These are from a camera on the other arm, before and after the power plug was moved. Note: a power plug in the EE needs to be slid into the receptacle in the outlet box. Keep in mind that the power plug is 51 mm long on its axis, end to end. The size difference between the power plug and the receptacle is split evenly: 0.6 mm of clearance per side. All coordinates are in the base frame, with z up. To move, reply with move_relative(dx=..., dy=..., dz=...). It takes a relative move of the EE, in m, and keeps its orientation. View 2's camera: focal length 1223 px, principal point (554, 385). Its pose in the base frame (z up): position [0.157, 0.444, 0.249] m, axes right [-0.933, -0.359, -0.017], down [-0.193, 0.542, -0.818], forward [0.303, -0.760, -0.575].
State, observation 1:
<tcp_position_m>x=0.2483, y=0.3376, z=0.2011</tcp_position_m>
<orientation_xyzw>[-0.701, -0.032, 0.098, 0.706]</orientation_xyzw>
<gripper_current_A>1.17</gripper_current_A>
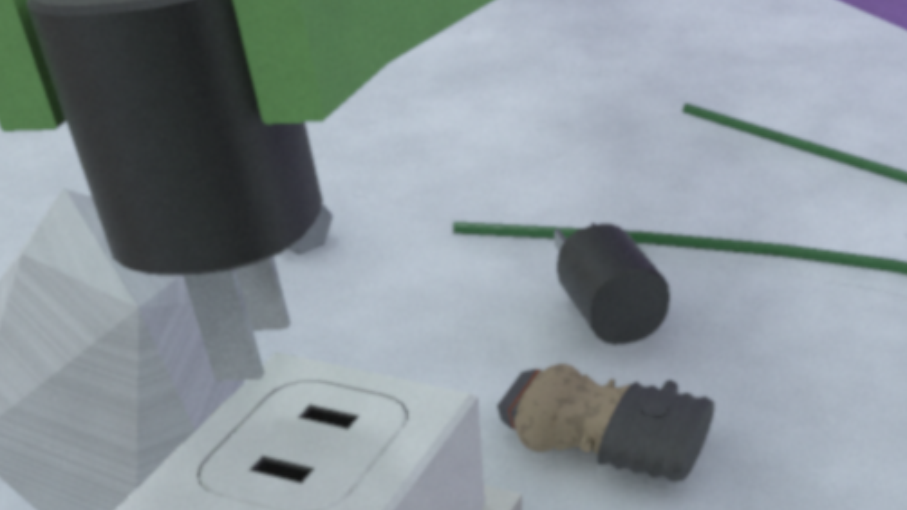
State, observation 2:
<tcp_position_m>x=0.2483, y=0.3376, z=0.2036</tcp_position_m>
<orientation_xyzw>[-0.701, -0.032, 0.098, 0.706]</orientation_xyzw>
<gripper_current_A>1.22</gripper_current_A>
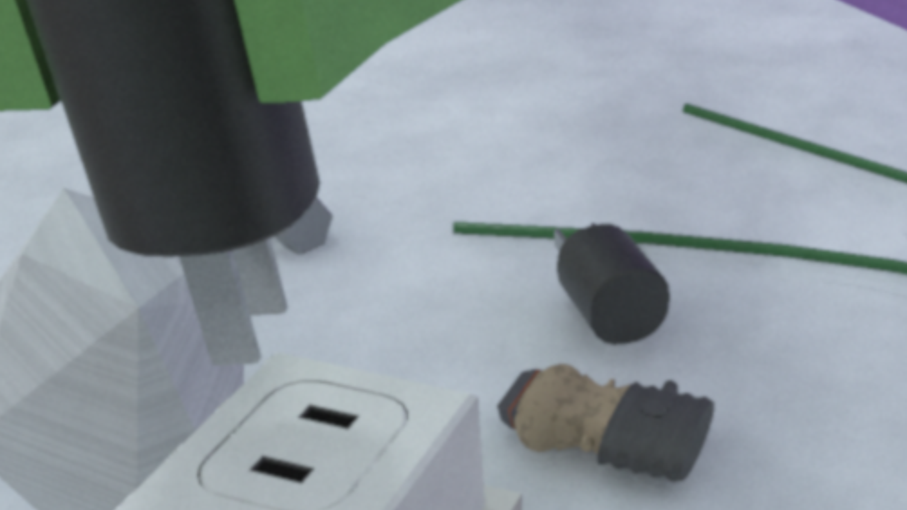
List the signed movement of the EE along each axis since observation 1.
x=0.0000, y=0.0000, z=0.0025
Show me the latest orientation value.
[-0.701, -0.032, 0.098, 0.706]
